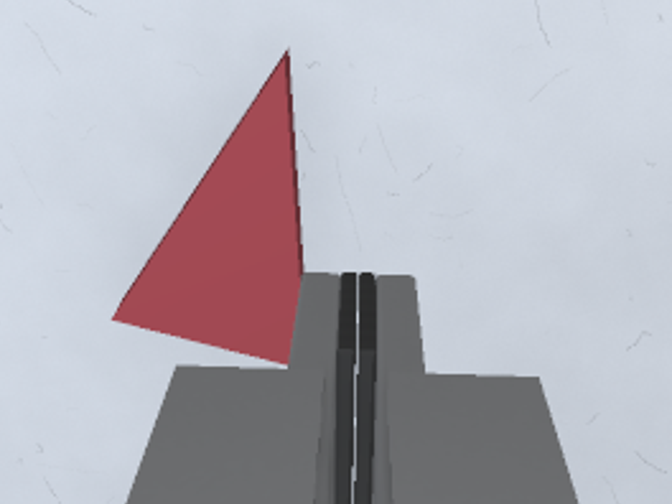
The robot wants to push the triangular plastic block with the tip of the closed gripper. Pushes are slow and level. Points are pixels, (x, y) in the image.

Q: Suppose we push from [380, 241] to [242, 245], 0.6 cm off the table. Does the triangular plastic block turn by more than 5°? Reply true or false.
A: false
